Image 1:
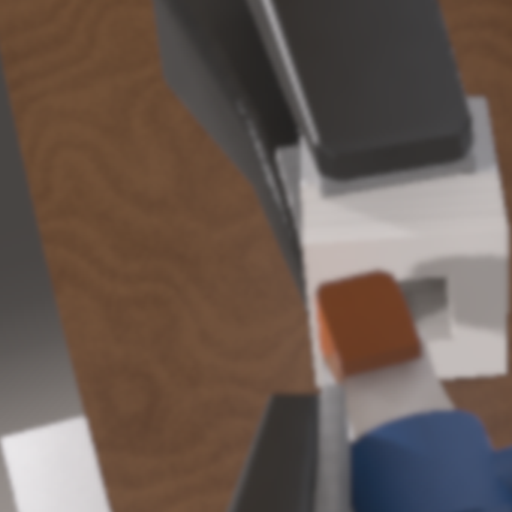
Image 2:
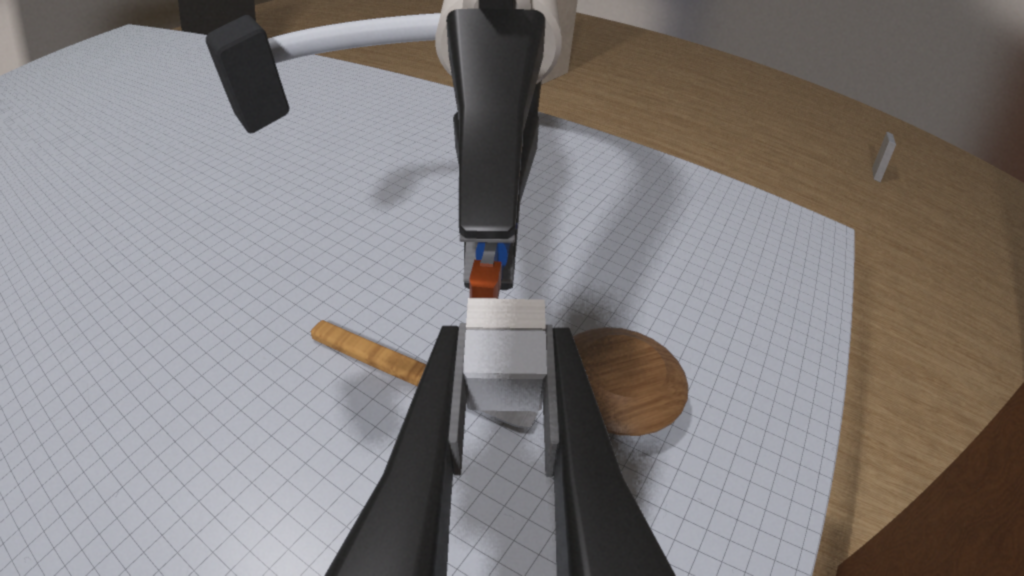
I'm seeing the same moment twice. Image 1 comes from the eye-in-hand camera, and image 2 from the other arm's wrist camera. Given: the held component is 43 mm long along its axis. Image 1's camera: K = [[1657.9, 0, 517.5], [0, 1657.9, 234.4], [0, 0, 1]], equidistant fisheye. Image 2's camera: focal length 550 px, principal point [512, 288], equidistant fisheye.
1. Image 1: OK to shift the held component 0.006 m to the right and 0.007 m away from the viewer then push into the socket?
Not yet. Tilt the held component's tail end 13° to the left and 6° toward the viewer, pivoting on its tip. Then make that move, and slide it straight in.
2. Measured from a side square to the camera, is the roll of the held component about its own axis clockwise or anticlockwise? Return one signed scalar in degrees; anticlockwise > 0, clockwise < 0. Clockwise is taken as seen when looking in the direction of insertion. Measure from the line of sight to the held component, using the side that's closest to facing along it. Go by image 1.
-12
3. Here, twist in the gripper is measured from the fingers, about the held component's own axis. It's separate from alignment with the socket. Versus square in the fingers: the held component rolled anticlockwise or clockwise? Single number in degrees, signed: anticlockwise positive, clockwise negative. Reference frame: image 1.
-1
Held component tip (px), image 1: [350, 296]
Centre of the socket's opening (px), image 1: [408, 311]
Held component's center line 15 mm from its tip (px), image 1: [394, 408]
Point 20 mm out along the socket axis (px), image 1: [422, 453]
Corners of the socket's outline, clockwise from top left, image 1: [362, 281], [452, 275], [453, 339], [366, 345]
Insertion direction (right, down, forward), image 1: [-0.11, -0.65, 0.75]
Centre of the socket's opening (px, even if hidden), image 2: [506, 320]
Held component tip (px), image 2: [482, 295]
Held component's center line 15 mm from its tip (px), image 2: [489, 264]
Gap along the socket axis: 0.004 m
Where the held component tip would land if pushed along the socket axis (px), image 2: [481, 308]
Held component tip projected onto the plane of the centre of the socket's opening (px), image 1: [348, 267]
